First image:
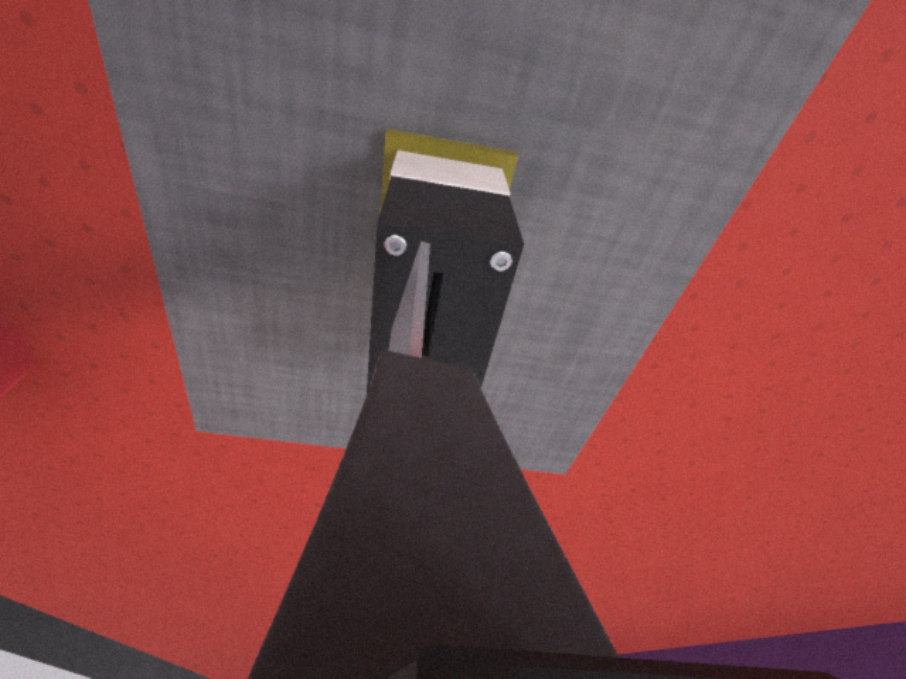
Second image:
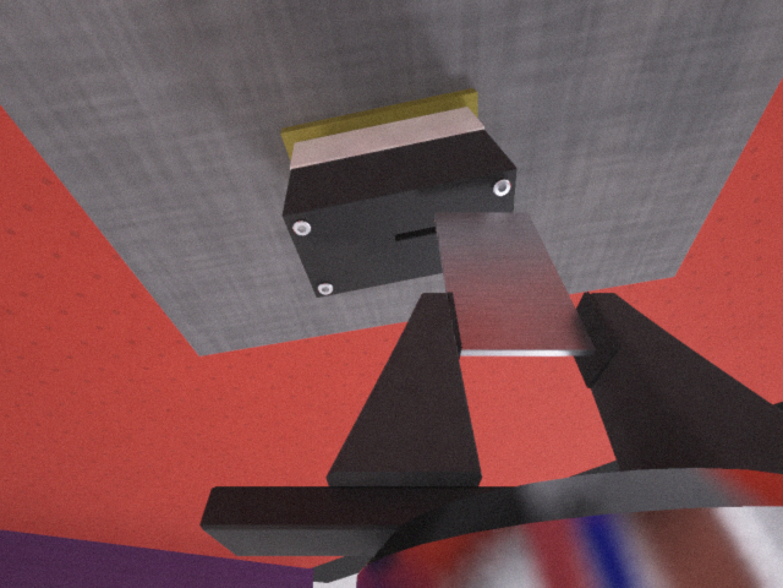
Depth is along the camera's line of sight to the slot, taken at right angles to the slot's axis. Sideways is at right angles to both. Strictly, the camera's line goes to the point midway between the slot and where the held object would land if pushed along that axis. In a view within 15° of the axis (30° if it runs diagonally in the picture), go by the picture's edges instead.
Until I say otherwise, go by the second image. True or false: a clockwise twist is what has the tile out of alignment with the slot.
True
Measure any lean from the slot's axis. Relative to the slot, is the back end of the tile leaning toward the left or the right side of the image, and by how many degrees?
Toward the left side, 6 degrees
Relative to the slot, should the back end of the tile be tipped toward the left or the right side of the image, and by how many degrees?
Toward the right side, 6 degrees
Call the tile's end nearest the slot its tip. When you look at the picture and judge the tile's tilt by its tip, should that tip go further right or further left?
The tip should go further left.
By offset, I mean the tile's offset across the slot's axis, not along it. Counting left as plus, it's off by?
-16.1 mm
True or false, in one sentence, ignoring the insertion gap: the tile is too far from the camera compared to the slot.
False, it is not too far from the camera.
